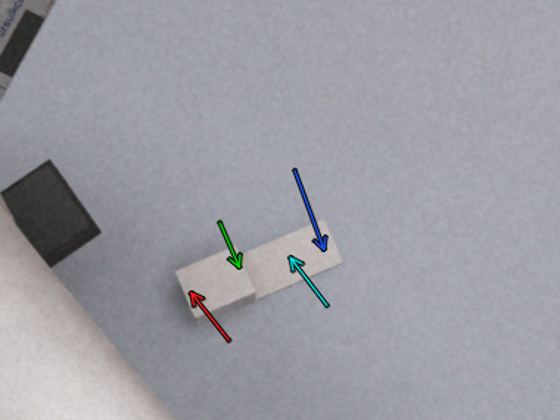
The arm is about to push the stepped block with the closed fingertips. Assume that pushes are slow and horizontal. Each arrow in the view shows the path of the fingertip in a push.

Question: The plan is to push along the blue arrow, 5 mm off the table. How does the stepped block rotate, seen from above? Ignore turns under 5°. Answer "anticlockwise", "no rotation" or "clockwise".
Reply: clockwise
